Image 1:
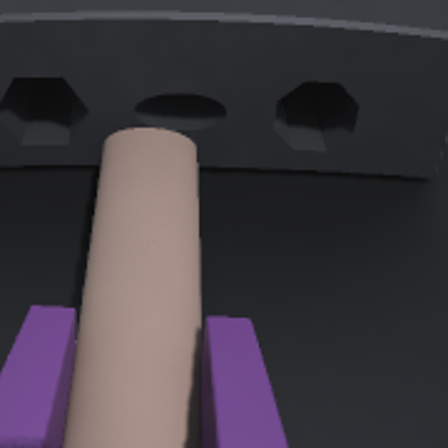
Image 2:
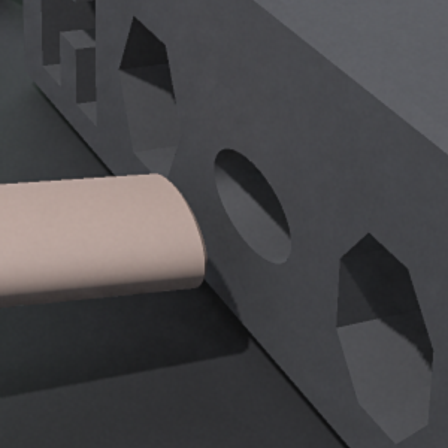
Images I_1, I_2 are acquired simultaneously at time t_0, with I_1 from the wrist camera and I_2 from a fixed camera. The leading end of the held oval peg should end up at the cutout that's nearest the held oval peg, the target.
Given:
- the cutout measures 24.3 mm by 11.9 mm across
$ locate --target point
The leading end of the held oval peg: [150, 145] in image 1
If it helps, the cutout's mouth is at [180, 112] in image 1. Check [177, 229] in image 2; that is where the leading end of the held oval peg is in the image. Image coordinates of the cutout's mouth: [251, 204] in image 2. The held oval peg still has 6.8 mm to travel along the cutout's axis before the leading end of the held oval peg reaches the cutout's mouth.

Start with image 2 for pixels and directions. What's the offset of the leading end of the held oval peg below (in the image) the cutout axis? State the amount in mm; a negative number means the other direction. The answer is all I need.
1.4
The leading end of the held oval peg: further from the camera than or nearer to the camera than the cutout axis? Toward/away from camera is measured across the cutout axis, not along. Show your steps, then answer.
Image 2: leading end at [177, 229], cutout at [251, 204]
Image 1: leading end at [150, 145], cutout at [180, 112]
Let g be the gap along the axis, d the offset away from image 2's camera, and s the offset downward in image 2
s ≈ 1.4 mm
In image 2 it looks 9.9 mm out along the axis: 0.93 g + 0.37 d = 9.9
In image 1 it looks -8.4 mm across the axis (right is positive): -0.92 d + 0.39 s = -8.4
Solving: g = 6.8 mm, d = 9.7 mm
Answer: Further
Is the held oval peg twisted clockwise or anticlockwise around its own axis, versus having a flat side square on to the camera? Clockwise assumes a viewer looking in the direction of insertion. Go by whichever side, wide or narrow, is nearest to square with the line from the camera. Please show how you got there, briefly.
Across its leading end, its midline runs from [173, 263] to [181, 194]
Square to the camera, that would run from [180, 268] to [174, 190]
So it's rolled about 28° clockwise
Answer: Clockwise
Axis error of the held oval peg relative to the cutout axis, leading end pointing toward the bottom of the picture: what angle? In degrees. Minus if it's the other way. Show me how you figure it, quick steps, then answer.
Leading end at [177, 229]
10 mm back along its center line: [102, 235]
If it were straight, that would be at [103, 242]
The difference has a component of 7.0 px toward the top of the picture
At about 7.86 px/mm, that's 7.0 / 7.86 = 0.9 mm
Its tail end leans asin(0.9 / 10) = 5° that way, so its leading end points toward the bottom of the picture
Answer: 5
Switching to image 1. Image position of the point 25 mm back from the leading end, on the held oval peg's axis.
[147, 204]
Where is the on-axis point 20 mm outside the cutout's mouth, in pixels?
[184, 160]
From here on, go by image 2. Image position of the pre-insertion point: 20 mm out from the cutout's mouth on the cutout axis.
[99, 231]
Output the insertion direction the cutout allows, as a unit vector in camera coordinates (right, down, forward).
[0.86, -0.13, 0.49]
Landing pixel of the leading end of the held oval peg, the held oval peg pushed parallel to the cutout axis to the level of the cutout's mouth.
[225, 220]
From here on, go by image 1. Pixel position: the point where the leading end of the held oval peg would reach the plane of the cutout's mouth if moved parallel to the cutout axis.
[149, 130]
